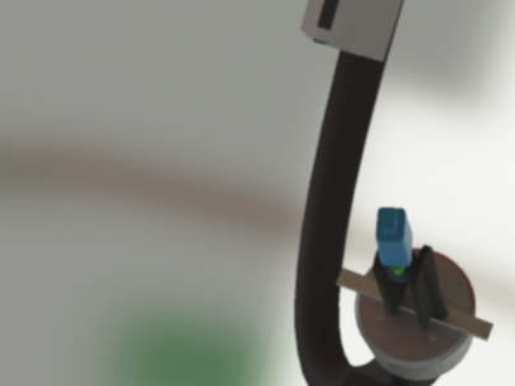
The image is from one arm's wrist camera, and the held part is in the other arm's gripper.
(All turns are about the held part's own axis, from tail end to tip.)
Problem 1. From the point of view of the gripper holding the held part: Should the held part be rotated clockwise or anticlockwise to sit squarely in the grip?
anticlockwise

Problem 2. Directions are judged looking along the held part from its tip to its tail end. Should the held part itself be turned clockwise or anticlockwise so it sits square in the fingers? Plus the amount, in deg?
clockwise, 18.2 deg

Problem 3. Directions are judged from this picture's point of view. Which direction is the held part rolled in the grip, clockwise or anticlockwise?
anticlockwise

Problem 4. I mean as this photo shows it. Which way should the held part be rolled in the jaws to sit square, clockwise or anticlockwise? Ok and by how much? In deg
clockwise, 18.2 deg
